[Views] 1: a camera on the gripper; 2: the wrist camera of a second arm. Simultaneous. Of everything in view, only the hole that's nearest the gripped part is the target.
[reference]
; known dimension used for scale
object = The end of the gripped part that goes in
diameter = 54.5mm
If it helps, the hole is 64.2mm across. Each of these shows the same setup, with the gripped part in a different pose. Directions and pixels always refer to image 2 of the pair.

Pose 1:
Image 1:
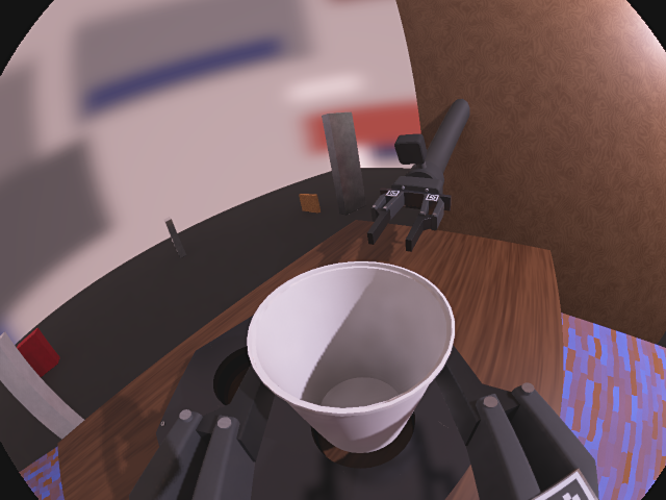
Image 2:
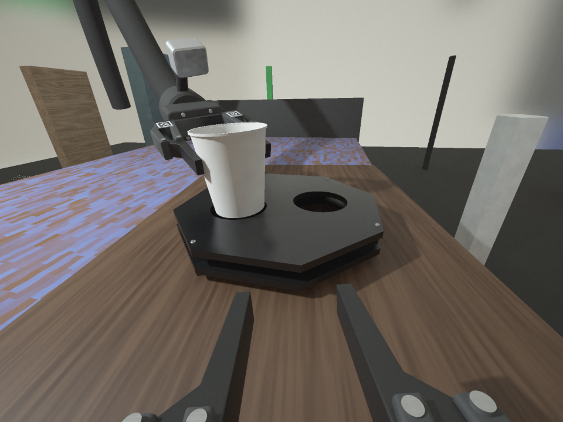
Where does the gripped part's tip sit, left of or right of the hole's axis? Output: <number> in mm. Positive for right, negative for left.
1.7

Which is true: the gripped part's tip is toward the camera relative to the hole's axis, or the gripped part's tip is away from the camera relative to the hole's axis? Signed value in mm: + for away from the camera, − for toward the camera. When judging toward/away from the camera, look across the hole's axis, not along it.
-4.1

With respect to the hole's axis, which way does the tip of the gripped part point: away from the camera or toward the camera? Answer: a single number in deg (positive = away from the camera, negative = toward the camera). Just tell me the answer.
1.0

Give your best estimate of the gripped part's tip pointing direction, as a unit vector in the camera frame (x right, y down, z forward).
[0.06, 0.89, 0.45]

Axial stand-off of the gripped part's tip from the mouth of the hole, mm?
2.0 mm

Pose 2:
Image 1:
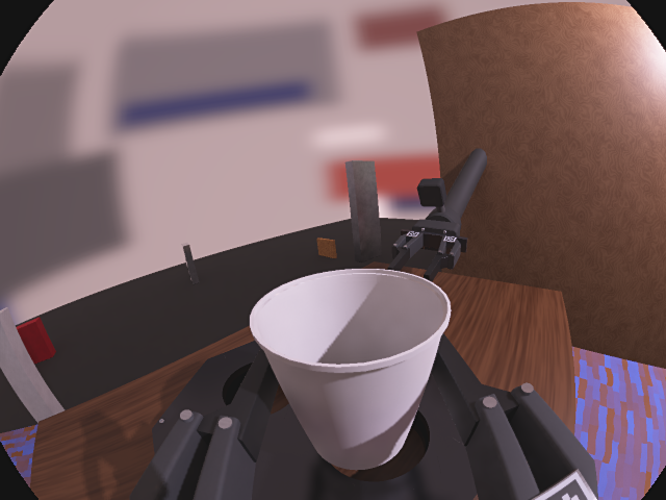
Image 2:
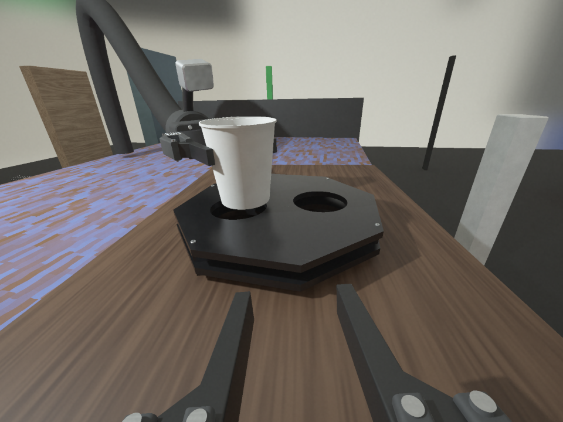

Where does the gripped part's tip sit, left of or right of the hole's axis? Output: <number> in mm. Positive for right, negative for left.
8.8

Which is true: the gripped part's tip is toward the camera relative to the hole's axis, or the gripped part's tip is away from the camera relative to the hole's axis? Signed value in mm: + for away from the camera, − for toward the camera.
4.1

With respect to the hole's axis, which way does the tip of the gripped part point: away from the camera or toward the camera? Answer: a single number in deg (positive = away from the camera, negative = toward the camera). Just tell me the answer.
2.0

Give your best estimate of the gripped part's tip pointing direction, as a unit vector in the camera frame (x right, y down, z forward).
[0.02, 0.89, 0.46]

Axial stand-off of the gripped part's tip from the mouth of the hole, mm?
7.5 mm

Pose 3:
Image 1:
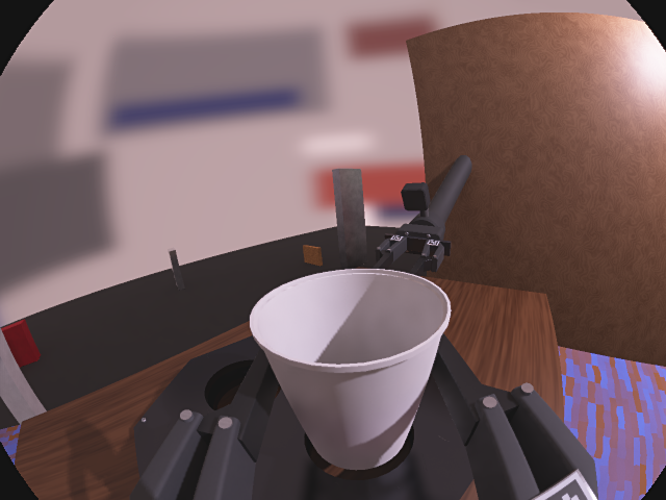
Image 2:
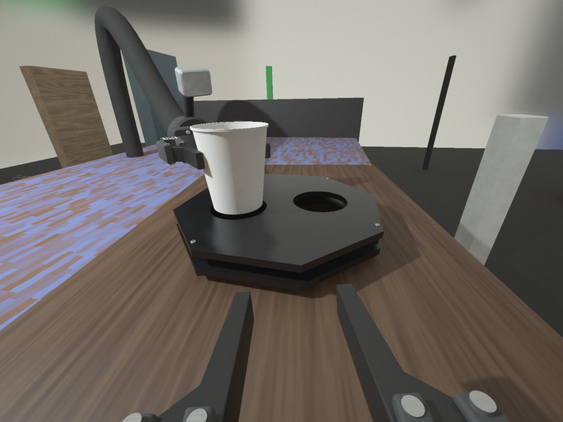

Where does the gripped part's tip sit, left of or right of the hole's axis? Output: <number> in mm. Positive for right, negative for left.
0.0

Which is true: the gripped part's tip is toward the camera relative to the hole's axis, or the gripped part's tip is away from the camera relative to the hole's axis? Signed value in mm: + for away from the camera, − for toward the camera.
0.0

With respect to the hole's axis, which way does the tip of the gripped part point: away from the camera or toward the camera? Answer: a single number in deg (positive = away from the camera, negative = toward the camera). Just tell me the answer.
0.0

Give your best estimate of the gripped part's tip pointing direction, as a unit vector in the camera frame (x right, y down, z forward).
[0.02, 0.90, 0.43]

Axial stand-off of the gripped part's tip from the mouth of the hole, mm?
3.7 mm

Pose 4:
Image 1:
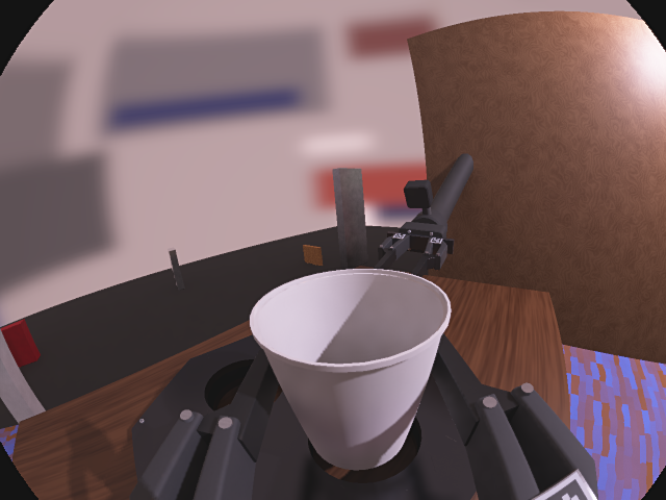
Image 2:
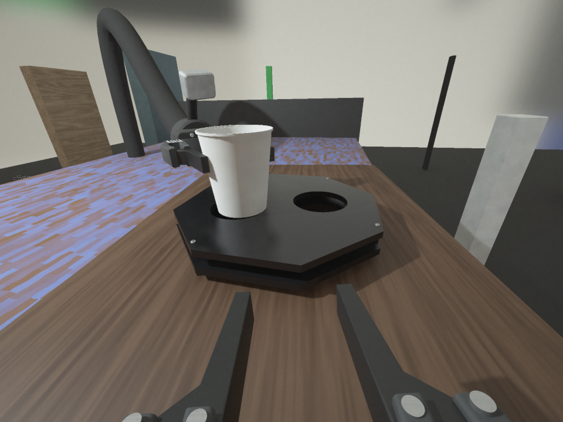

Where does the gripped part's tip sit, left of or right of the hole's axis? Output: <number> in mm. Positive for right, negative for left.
4.3

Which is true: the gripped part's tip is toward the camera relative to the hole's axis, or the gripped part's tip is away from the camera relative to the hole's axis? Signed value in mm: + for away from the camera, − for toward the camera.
-1.7

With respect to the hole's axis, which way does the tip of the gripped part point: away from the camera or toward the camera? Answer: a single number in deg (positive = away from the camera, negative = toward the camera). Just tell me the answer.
0.2

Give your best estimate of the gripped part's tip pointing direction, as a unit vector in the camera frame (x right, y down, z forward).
[0.02, 0.90, 0.43]

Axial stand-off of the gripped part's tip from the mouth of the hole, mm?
0.2 mm

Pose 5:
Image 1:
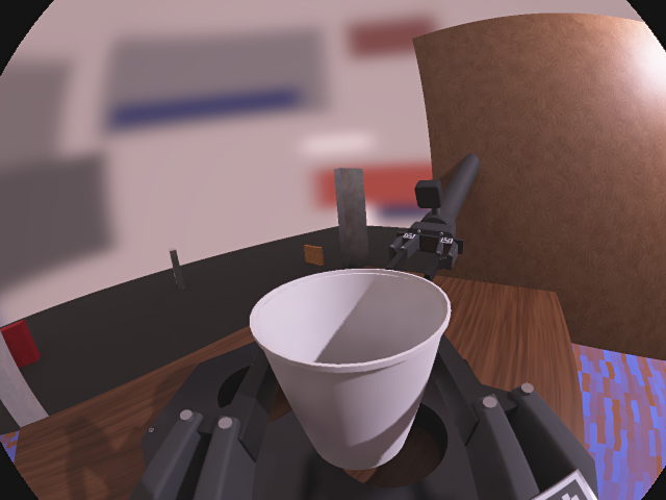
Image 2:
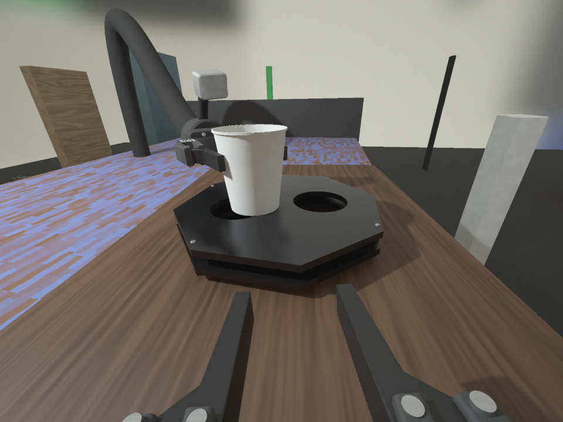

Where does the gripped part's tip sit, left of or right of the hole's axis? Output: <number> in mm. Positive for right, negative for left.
18.9

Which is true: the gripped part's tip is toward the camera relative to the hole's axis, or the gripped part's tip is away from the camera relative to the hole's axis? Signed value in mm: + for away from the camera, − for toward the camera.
0.1

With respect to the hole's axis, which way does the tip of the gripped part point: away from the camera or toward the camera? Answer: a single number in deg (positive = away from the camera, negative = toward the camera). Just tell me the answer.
0.0

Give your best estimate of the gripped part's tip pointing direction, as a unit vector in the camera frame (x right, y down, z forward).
[0.02, 0.90, 0.43]

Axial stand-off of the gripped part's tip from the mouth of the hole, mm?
0.1 mm
